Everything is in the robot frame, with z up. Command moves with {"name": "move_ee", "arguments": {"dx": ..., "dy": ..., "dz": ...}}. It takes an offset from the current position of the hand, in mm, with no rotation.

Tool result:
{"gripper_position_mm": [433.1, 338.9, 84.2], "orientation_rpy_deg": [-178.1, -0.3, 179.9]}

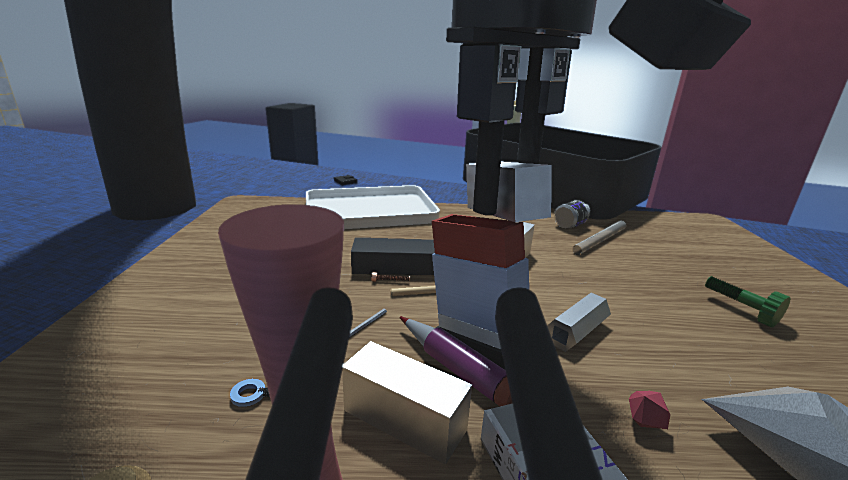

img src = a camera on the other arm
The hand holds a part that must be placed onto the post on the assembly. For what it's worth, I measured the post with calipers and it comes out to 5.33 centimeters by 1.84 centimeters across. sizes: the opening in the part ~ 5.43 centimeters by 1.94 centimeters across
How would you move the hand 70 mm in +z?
{"name": "move_ee", "arguments": {"dx": 0.0, "dy": 0.0, "dz": 70.0}}
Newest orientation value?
[-178.1, -0.3, 179.9]
